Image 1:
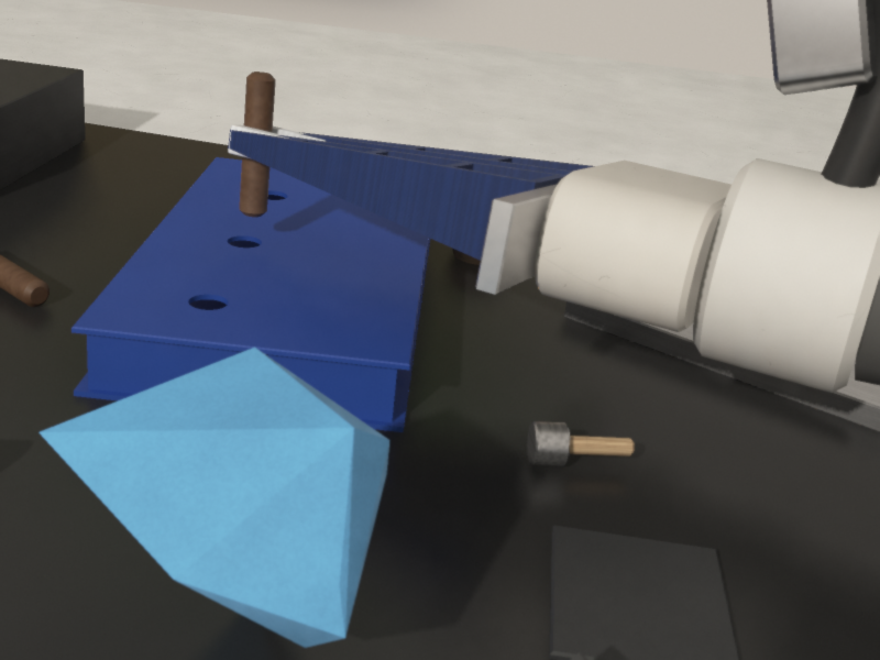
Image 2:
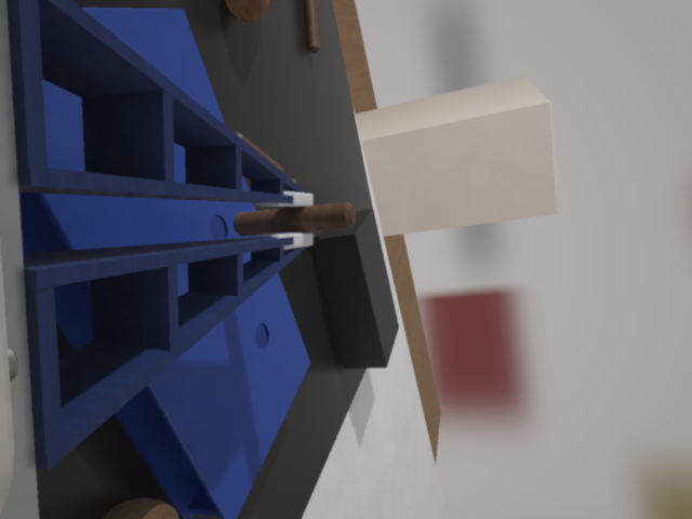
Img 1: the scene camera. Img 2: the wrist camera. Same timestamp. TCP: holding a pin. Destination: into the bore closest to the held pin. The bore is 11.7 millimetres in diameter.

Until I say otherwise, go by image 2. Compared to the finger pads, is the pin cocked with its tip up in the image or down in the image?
Down
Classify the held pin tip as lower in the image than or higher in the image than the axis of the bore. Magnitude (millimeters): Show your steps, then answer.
Tip at (237, 224), bore at (219, 229)
Gap along the axis ≈ 10.7 mm
Pushed straight in, it lands at (214, 228)
Its miss has a component of 1.3 px up in the image
Scale that way ≈ 2.52 px/mm
Offset = 1.3 / 2.52 = 0.5 mm
Answer: Higher, 0.5 mm
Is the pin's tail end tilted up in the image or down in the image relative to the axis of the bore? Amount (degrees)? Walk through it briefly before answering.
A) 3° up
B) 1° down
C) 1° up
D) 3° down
Tip at (237, 224)
30 mm back along its center line: (308, 218)
If it were straight, that would be at (307, 214)
The difference has a component of 4.9 px down in the image
At about 2.75 px/mm, that's 4.9 / 2.75 = 1.8 mm
Its tail end leans asin(1.8 / 30) = 3° that way, so its tip points up in the image
Answer: D
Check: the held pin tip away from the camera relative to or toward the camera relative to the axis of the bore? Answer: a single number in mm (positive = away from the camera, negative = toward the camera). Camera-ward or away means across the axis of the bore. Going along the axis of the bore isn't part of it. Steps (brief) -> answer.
Image 2: tip at (237, 224), bore at (219, 229)
Image 1: tip at (252, 214), bore at (244, 241)
Let g be the gap along the axis, d the offset away from image 2's camera, and s the offset downward in image 2
s ≈ -0.5 mm
In image 2 it looks 7.0 mm out along the axis: 0.82 g + 0.57 d = 7.0
In image 1 it looks 2.4 mm across the axis (right is positive): -0.87 d + 0.5 s = 2.4
Solving: g = 10.7 mm, d = -3.0 mm
Answer: -3.0
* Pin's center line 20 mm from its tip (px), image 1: (256, 156)
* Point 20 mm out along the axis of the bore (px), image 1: (246, 185)
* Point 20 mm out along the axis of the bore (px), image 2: (262, 222)
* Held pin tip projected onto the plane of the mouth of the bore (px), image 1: (251, 244)
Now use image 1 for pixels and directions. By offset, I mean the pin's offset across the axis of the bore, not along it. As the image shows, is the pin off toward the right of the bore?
Yes
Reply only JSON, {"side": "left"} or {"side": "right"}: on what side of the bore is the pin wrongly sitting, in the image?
{"side": "right"}
